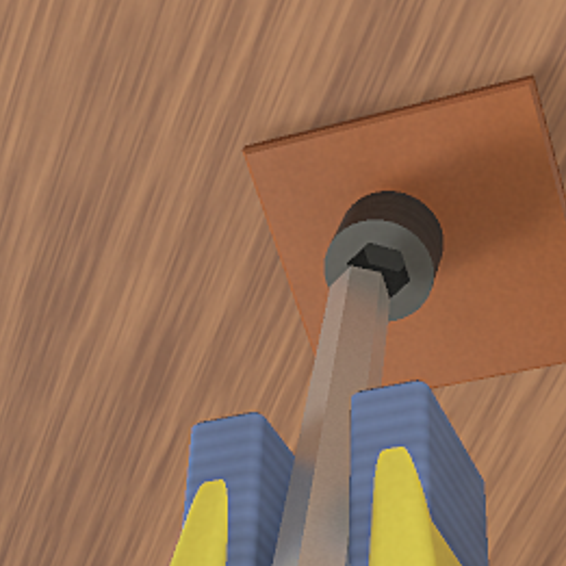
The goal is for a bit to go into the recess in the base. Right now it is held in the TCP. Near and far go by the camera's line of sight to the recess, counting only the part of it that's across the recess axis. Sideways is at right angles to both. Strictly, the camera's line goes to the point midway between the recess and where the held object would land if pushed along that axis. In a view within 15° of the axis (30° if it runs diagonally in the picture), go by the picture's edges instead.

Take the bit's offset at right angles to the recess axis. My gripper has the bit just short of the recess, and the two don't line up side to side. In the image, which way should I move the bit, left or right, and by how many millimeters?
Right, 1.1 mm
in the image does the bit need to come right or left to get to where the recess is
right
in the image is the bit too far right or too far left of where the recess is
too far left
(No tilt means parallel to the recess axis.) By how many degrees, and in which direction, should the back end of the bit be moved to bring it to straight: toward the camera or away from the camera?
4°, away from the camera
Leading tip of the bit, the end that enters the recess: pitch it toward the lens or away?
Toward the lens
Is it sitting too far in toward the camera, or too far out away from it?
Too far out away from it
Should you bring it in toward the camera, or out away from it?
In toward the camera
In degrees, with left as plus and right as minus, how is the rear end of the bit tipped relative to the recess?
-5°
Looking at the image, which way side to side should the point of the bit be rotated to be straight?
Right
